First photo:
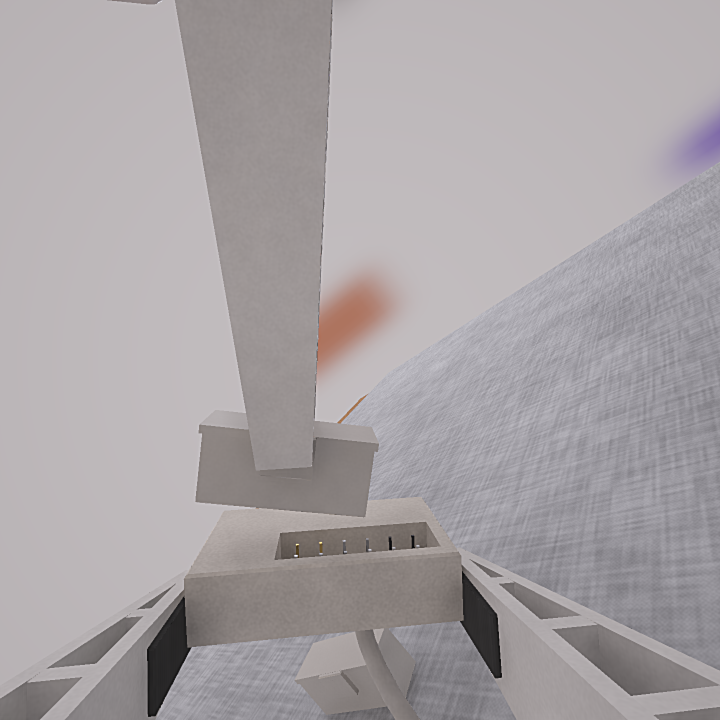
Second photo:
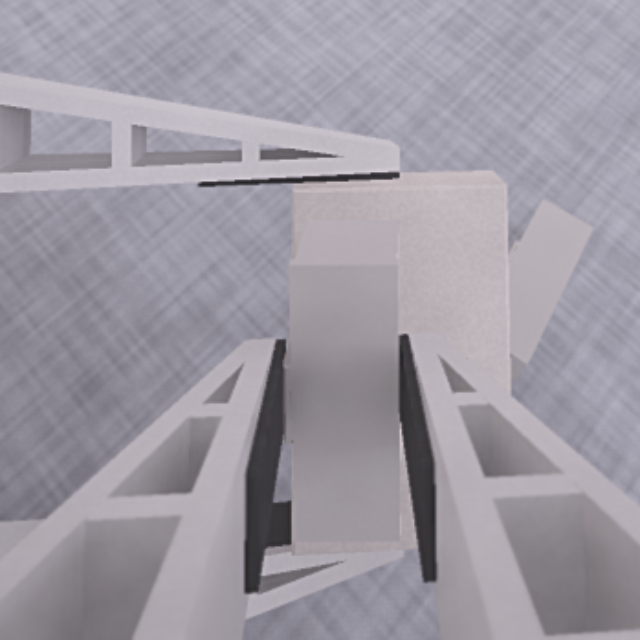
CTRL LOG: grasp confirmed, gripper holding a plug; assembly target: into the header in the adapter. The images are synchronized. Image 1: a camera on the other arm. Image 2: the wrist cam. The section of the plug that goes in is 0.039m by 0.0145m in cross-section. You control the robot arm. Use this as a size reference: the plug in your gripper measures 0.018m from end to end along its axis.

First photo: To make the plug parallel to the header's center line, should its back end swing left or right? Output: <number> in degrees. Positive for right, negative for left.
-9

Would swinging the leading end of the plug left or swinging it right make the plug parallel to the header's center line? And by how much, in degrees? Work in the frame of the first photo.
right, 9°

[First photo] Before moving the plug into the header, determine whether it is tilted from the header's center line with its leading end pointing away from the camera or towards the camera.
away

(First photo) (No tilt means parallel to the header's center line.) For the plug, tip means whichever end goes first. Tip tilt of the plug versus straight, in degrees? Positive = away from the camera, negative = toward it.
+4°
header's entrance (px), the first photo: (356, 539)
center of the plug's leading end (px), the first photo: (284, 497)
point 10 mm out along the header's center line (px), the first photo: (354, 500)
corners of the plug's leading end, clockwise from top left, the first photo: (211, 478), (359, 492), (365, 518), (195, 502)
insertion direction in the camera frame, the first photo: [0.04, 1.00, 0.03]
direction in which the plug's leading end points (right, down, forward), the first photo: [-0.13, 0.99, 0.09]
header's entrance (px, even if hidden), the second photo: (356, 413)
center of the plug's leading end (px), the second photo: (354, 336)
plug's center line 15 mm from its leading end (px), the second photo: (347, 392)
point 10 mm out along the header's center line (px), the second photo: (356, 442)
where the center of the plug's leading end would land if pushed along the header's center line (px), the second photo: (354, 311)
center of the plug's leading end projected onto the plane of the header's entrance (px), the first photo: (286, 545)
